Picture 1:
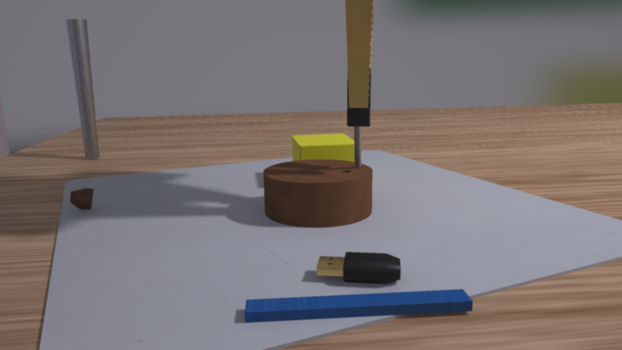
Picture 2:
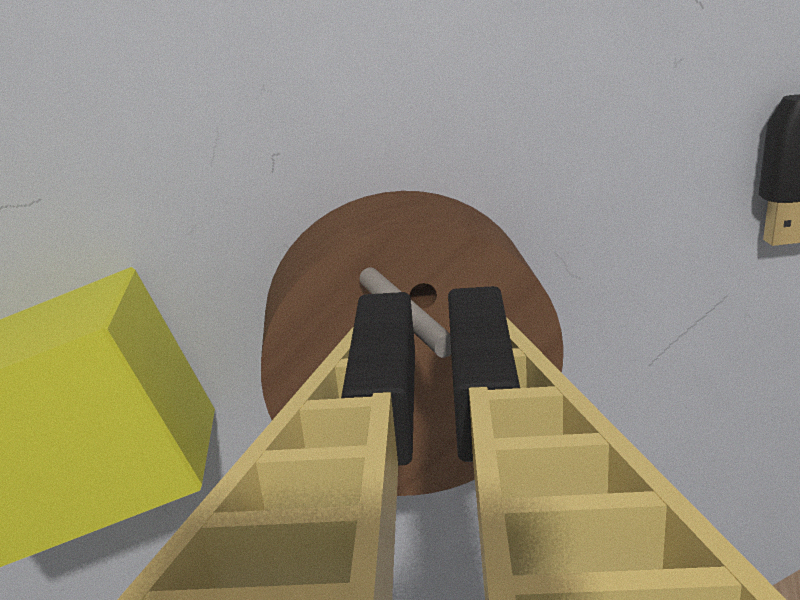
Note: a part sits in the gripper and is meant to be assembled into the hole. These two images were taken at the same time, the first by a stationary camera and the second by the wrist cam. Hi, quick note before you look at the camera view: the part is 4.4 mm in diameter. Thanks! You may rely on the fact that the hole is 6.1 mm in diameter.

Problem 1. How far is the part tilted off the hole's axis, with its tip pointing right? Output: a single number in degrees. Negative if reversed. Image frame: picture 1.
+1.2
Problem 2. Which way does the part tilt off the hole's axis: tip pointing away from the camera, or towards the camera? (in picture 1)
away
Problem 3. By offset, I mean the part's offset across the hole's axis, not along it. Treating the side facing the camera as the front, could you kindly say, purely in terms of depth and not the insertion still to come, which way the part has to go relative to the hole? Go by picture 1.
Toward the front
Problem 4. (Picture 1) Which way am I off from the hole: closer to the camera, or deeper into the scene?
Deeper into the scene.
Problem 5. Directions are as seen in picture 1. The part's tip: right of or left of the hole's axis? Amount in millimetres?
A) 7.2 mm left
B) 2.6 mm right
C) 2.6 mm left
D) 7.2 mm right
D
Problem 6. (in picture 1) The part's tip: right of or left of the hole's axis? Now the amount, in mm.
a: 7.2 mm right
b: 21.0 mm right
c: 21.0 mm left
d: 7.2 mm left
a
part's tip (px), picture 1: x=358, y=165
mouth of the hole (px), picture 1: x=346, y=171
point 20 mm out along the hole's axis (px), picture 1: x=346, y=139
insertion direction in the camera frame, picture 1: [0.02, 0.97, 0.23]
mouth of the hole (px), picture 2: x=423, y=295
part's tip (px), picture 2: x=369, y=277
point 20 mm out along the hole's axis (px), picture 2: x=437, y=337
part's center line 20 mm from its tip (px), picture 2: x=408, y=312
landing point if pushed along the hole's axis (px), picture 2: x=368, y=274
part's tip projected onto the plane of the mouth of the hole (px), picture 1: x=358, y=167
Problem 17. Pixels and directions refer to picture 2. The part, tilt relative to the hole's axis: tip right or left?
left
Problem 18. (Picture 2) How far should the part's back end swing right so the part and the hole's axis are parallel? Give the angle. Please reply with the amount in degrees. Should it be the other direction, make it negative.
-17.3
